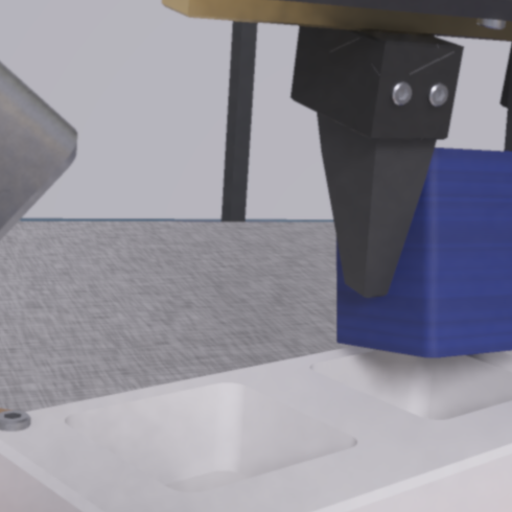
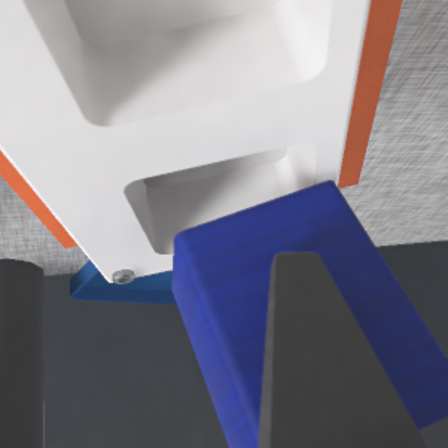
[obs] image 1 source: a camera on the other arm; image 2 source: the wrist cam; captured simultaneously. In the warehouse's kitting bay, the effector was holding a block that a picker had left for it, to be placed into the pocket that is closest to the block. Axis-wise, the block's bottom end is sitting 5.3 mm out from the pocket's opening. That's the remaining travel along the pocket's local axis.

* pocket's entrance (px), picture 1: [429, 376]
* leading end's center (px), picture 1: [443, 344]
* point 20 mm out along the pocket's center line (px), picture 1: [439, 284]
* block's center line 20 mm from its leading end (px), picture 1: [443, 250]
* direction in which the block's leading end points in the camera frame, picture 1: [0.00, 1.00, 0.06]
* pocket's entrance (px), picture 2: [226, 206]
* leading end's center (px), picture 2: [246, 239]
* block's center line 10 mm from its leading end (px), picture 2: [267, 283]
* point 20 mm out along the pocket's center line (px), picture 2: [250, 302]
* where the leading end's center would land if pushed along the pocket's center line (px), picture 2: [240, 217]
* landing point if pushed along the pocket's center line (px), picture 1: [440, 368]
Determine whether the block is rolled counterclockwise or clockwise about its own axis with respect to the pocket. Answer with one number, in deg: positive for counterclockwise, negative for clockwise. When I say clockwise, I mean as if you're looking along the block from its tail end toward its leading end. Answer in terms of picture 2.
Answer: -10
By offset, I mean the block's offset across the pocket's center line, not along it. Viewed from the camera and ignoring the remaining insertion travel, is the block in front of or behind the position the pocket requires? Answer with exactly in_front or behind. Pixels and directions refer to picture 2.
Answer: behind
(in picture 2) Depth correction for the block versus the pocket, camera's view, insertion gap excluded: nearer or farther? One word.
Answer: nearer
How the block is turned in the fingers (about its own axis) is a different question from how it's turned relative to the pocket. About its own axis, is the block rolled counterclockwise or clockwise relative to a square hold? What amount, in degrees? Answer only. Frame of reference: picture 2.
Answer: 0 deg
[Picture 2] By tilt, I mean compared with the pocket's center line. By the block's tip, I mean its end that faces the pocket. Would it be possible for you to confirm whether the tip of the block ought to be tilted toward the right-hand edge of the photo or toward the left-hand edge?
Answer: It ought to be tilted toward the right-hand edge.
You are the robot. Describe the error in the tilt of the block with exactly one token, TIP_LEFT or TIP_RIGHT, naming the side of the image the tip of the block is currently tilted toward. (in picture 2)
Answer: TIP_LEFT
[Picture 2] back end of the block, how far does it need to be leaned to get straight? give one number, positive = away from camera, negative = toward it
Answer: -4°
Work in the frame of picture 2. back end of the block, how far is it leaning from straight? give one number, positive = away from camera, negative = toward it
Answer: +4°
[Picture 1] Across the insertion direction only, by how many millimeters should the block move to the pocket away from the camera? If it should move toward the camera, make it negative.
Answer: -6.8 mm
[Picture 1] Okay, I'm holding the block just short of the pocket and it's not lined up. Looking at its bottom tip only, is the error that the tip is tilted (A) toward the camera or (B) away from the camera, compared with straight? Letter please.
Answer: A
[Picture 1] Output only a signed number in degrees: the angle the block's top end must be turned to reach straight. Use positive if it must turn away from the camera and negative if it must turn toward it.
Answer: -10
